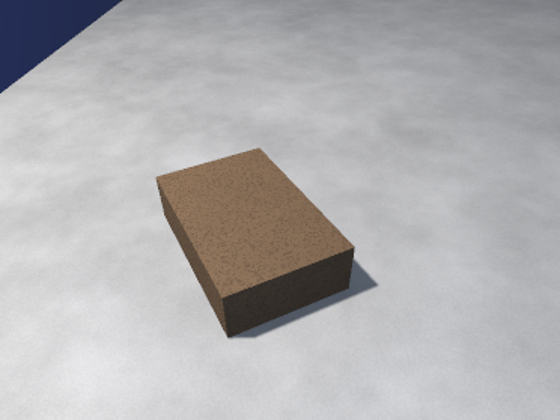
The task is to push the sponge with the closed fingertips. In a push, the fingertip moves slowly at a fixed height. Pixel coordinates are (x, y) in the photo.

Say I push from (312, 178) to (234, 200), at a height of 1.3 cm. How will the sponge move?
It slides, and turns counterclockwise by about 25° (seen from above).
